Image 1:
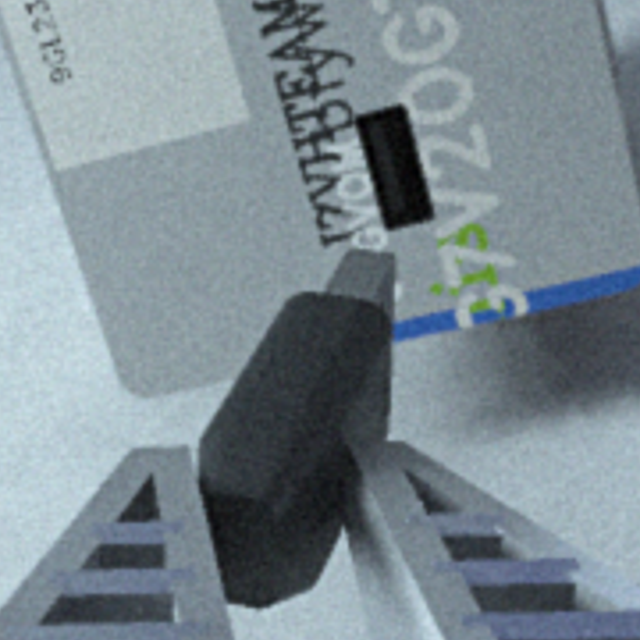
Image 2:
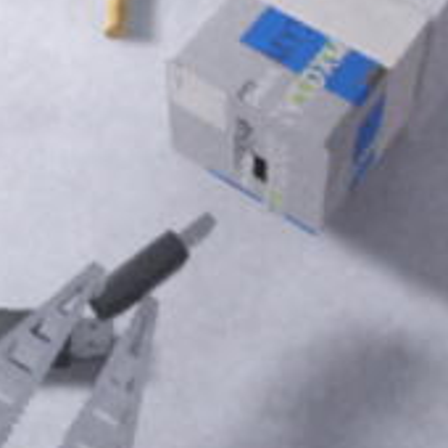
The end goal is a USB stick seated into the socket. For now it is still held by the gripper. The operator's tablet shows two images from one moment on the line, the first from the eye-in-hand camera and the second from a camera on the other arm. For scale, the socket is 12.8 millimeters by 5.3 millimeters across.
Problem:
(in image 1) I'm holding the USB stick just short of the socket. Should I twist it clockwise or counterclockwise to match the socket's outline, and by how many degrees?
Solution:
Counterclockwise, 17 degrees.
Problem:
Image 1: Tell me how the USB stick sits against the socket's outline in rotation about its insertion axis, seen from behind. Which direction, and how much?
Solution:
Clockwise, 17 degrees
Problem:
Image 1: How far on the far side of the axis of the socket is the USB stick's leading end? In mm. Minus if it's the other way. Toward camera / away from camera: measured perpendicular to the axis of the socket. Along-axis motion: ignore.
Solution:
6
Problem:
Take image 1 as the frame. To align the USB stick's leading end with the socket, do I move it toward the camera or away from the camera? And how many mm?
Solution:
6 mm toward
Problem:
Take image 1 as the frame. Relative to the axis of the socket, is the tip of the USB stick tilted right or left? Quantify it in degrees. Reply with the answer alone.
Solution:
14° right
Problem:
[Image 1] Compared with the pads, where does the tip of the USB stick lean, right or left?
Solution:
right
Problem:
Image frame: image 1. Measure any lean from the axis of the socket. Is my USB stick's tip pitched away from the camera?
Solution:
No.
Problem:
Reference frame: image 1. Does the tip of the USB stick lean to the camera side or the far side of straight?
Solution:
It leans to the camera side, by 3°.
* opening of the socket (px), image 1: (395, 168)
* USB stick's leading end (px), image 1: (370, 307)
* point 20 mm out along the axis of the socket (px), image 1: (395, 246)
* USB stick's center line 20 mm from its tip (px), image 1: (311, 416)
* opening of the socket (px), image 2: (259, 168)
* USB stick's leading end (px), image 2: (209, 222)
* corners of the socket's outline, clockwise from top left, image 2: (253, 152), (268, 161), (266, 184), (252, 176)
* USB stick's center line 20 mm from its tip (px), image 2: (155, 264)
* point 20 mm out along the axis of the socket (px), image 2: (221, 218)
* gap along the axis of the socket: 21 mm
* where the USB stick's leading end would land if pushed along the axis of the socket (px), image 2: (249, 171)
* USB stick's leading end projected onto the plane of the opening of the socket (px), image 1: (372, 220)
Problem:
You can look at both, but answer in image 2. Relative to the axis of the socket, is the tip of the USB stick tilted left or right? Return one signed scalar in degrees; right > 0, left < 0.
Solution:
13
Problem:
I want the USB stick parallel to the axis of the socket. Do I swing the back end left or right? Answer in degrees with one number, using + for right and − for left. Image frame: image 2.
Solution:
13
